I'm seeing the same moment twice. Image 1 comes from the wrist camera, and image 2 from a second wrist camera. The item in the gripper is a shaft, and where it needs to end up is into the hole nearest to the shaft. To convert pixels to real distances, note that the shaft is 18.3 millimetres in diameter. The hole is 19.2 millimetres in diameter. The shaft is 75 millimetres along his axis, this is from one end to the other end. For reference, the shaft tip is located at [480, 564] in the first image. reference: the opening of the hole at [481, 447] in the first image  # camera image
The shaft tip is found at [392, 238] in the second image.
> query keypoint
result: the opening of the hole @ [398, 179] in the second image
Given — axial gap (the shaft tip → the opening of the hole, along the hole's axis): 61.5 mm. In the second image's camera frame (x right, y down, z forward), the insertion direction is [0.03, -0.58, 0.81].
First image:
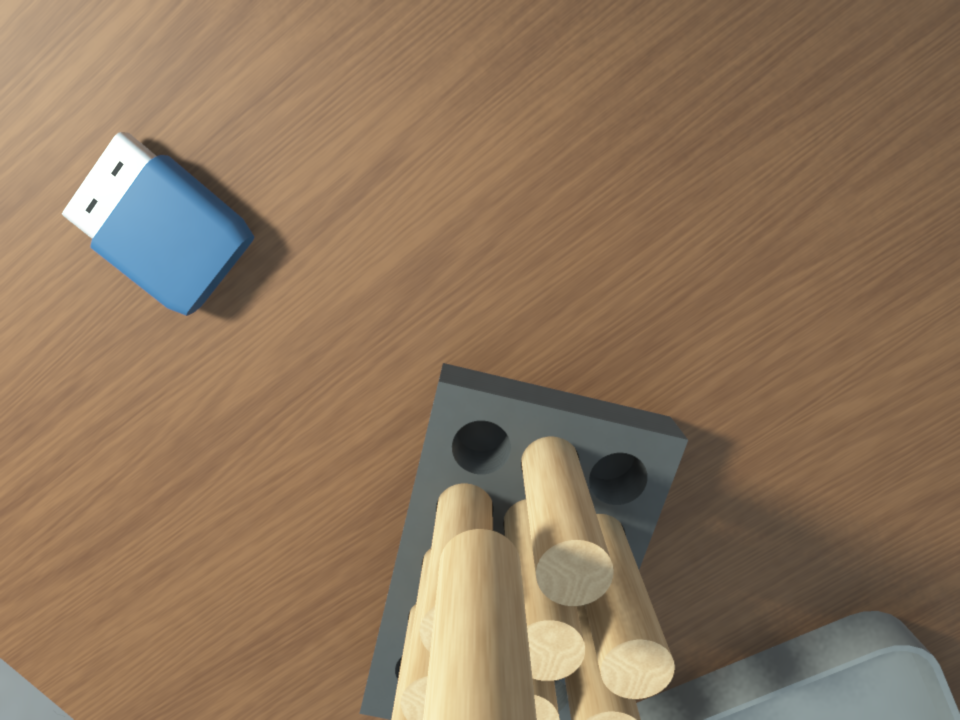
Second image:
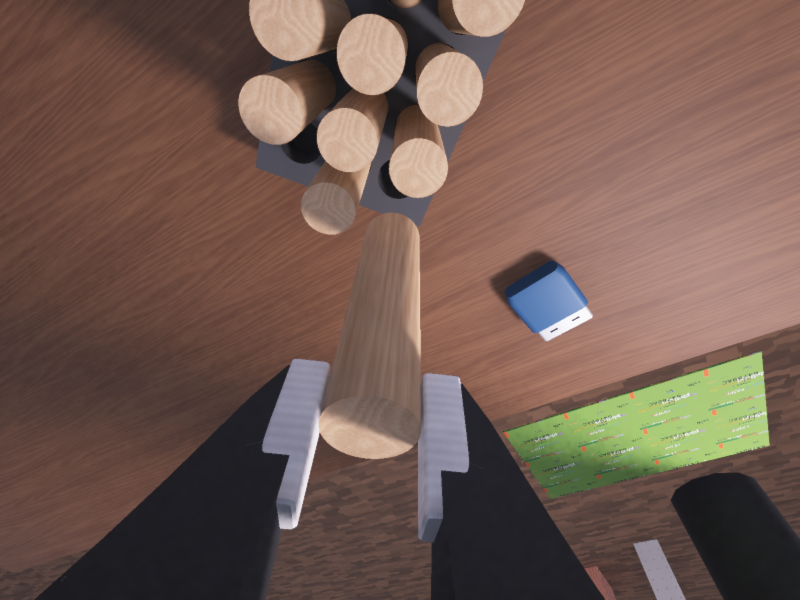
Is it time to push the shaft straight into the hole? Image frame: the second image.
Yes. It's lined up and straight, so push it straight in.
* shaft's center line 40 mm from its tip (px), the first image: [480, 711]
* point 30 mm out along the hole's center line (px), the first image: [480, 494]
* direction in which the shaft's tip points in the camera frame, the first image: [0.00, -0.28, 0.96]
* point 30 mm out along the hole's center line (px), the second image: [396, 203]
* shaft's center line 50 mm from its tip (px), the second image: [380, 337]
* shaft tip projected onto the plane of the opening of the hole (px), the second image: [397, 179]
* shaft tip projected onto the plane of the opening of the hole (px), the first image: [481, 447]
